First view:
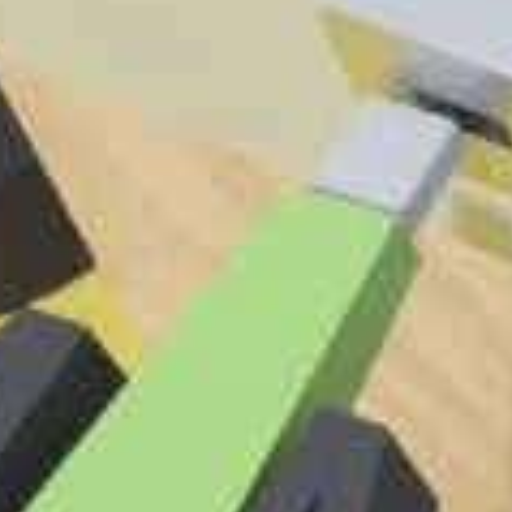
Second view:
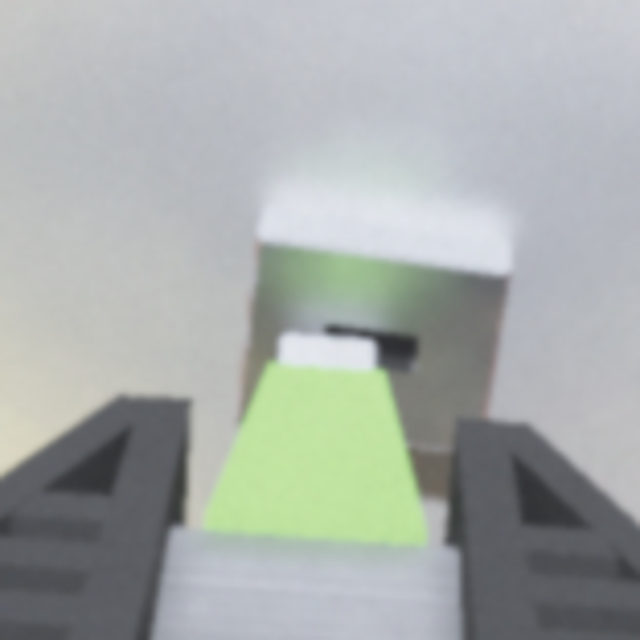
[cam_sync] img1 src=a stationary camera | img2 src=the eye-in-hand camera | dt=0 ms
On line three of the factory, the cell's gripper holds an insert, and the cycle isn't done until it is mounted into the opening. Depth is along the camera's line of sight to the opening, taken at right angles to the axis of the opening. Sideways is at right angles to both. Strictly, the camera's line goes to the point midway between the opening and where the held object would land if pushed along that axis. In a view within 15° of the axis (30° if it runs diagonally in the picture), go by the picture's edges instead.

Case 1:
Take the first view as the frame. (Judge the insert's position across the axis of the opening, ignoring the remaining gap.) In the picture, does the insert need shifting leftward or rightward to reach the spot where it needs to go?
It needs shifting rightward.
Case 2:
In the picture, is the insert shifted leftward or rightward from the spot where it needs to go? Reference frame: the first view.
It's shifted leftward.
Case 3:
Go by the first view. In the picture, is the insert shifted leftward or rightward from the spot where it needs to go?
It's shifted leftward.
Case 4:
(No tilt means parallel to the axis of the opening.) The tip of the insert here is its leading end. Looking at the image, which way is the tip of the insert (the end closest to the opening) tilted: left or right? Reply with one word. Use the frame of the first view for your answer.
left
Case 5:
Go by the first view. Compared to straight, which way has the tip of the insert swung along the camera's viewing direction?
Toward the camera
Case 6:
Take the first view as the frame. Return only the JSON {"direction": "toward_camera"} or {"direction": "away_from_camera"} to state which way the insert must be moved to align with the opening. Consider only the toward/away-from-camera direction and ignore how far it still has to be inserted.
{"direction": "toward_camera"}
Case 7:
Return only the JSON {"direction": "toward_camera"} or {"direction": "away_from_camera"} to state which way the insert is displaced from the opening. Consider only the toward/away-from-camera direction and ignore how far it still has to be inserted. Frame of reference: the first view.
{"direction": "away_from_camera"}
